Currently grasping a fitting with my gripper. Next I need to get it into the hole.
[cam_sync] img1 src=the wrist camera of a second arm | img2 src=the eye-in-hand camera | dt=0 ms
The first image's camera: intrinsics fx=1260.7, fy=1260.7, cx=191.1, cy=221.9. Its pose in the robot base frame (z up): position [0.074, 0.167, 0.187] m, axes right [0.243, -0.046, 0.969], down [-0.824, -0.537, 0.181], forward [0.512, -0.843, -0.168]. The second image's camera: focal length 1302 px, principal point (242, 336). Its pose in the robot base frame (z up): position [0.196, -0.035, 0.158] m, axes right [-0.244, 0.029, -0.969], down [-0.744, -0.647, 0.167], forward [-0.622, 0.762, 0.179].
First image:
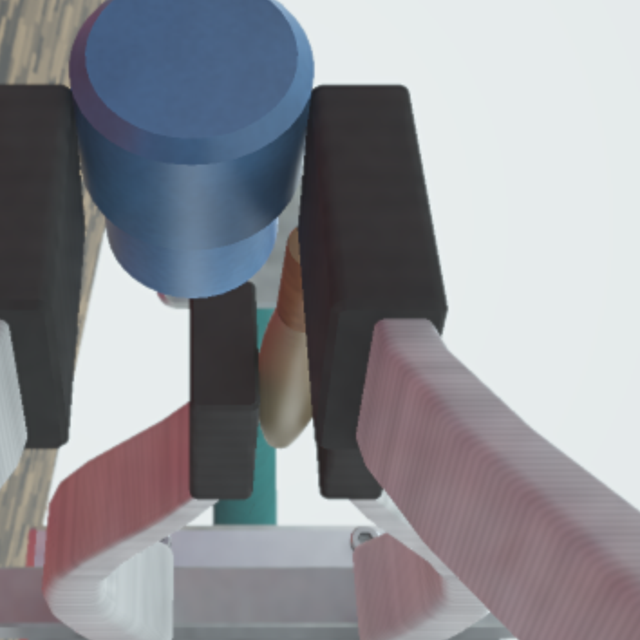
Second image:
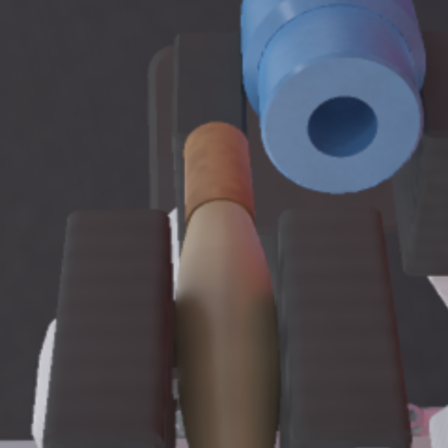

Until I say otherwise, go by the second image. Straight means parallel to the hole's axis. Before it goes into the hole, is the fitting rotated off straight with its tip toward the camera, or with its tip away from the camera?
It's rotated with its tip toward the camera.
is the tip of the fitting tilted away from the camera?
no
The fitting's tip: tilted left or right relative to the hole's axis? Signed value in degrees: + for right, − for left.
-1
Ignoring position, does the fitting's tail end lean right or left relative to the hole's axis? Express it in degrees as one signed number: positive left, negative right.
-1
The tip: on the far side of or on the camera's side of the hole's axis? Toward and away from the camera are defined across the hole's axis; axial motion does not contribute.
camera's side
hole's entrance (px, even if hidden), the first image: (191, 225)
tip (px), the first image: (317, 245)
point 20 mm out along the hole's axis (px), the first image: (191, 328)
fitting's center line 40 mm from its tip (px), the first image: (281, 427)
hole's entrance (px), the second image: (342, 127)
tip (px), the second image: (216, 148)
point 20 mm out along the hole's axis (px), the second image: (360, 253)
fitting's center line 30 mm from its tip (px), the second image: (228, 378)
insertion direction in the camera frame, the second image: [-0.02, -0.64, 0.76]
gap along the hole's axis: 5.3 mm
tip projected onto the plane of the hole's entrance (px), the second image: (216, 117)
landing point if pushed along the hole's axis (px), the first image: (322, 214)
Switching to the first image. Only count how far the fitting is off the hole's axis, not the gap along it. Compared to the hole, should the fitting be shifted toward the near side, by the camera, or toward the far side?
Toward the near side, 2.3 mm.
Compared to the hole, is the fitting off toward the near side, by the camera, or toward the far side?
Toward the far side, 2.3 mm.
